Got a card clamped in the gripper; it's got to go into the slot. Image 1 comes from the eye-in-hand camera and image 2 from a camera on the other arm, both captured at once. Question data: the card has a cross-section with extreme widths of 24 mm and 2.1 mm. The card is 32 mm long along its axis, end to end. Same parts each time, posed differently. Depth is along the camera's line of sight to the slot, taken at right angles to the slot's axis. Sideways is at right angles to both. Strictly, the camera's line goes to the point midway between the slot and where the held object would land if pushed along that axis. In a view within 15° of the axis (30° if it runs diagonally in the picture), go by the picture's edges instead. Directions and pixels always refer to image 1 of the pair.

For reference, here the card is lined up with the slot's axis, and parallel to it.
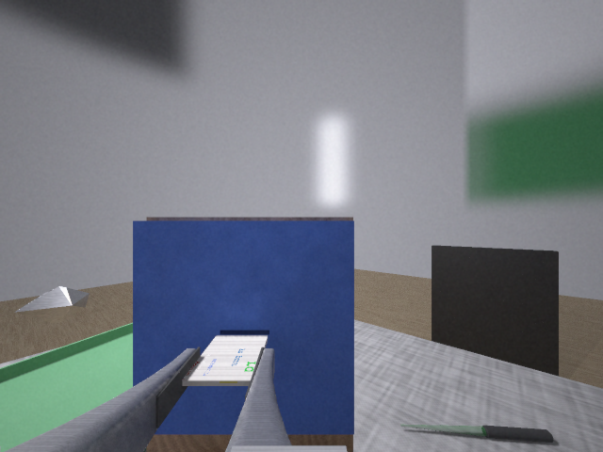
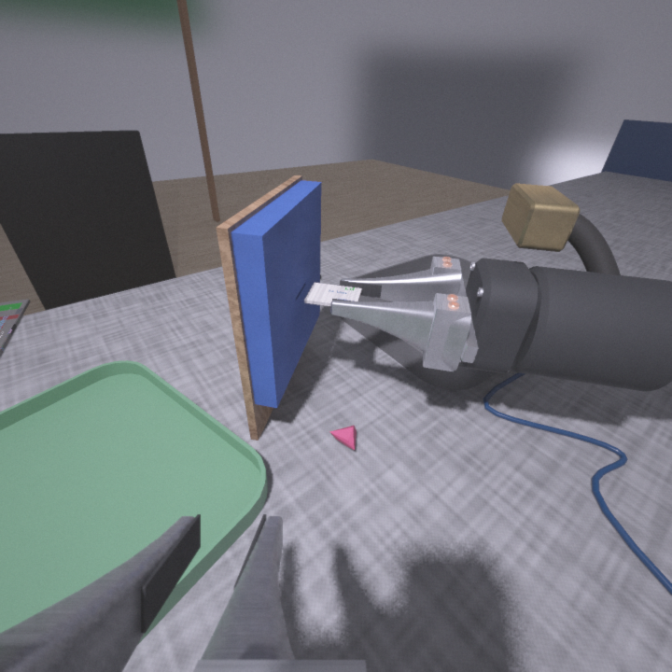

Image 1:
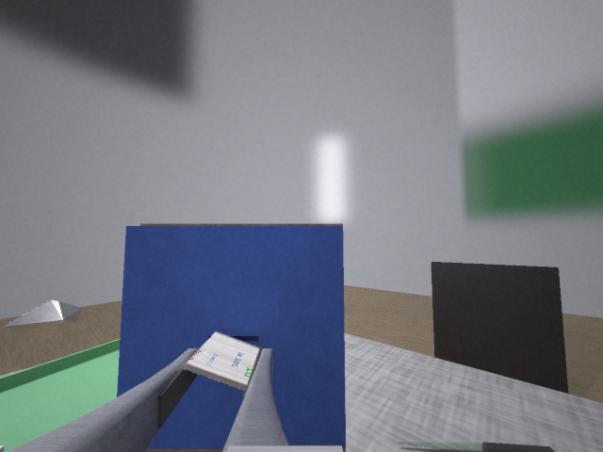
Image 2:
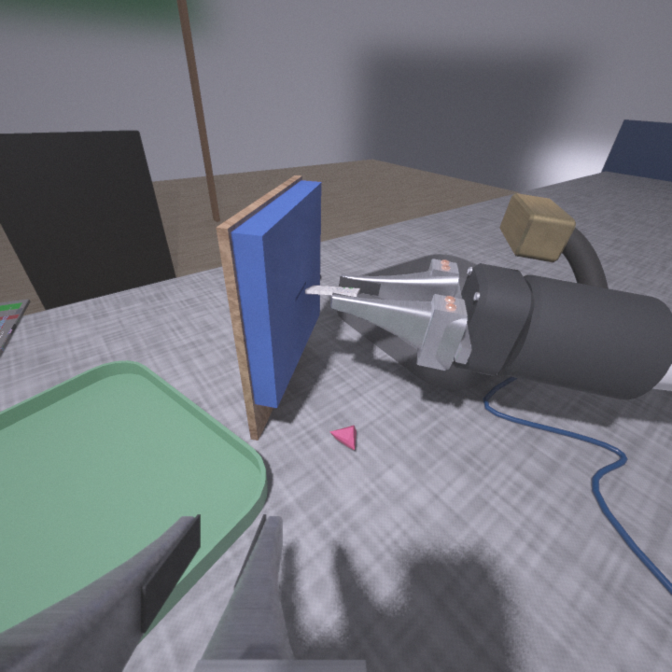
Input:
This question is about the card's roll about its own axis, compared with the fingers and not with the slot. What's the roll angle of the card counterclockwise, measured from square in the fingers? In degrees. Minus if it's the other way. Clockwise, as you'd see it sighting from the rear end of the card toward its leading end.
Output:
-20

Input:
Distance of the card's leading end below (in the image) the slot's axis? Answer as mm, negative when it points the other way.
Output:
-0.1

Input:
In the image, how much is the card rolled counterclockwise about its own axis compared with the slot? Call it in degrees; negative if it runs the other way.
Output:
-20
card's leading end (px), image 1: (239, 342)
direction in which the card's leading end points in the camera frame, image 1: [-0.05, 0.11, 0.99]

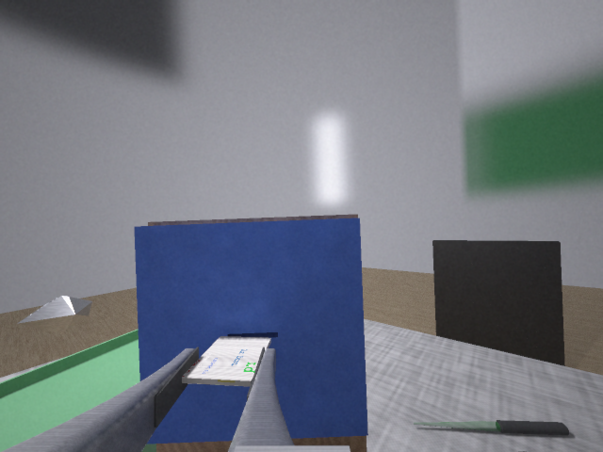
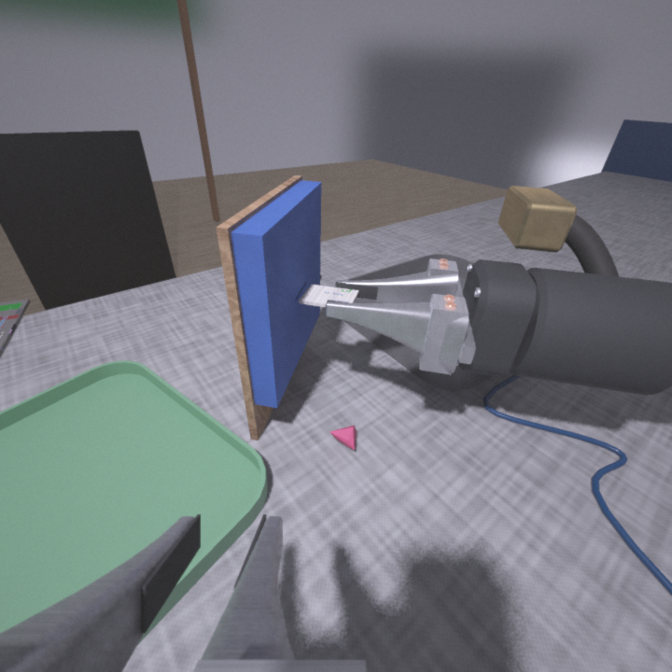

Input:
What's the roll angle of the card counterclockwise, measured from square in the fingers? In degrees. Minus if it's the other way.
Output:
0

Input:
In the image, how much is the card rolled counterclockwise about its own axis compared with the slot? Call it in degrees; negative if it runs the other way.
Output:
-2
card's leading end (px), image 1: (245, 339)
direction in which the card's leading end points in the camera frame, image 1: [0.07, 0.03, 1.00]
